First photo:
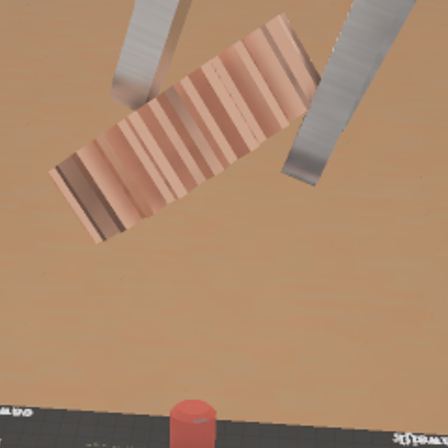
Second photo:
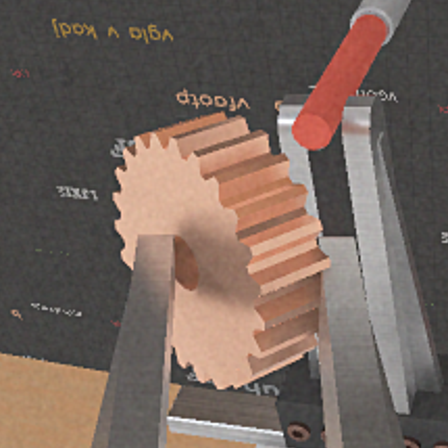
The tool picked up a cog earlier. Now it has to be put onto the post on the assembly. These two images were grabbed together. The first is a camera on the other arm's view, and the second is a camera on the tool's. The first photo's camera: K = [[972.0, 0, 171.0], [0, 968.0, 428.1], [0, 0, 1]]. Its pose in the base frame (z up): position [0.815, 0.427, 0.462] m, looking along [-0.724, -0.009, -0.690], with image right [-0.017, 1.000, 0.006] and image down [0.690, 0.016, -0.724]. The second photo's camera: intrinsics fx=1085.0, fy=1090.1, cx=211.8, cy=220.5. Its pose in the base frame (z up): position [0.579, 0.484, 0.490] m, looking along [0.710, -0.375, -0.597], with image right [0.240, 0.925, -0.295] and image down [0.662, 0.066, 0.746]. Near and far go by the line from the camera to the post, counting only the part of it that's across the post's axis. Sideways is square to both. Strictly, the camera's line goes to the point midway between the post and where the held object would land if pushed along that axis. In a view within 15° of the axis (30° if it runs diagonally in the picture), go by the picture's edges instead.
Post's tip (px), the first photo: [193, 406]
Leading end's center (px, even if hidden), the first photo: [207, 167]
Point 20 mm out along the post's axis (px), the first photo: [196, 282]
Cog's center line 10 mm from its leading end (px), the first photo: [168, 103]
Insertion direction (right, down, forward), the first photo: [-0.01, 0.88, 0.47]
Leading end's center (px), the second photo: [247, 238]
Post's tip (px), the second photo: [309, 135]
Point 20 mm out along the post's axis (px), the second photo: [274, 196]
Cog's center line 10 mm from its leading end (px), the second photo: [190, 260]
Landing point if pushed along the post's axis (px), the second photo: [315, 121]
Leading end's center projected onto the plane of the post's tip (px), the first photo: [201, 398]
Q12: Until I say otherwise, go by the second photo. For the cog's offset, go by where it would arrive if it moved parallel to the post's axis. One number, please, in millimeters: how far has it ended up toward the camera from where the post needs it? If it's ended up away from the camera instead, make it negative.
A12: +3.0 mm
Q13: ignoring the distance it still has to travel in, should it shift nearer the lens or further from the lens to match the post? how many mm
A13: further from the lens, 3.0 mm
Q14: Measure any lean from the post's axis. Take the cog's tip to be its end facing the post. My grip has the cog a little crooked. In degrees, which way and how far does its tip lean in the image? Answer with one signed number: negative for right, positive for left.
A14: -33°
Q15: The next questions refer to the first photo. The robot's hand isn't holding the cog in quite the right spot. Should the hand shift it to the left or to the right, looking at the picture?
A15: It should shift it to the left.
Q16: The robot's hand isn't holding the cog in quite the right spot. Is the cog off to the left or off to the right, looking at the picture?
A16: It's off to the right.
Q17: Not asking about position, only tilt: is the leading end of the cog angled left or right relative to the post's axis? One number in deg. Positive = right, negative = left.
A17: 34
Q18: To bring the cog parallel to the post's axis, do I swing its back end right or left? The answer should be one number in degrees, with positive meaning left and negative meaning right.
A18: -34
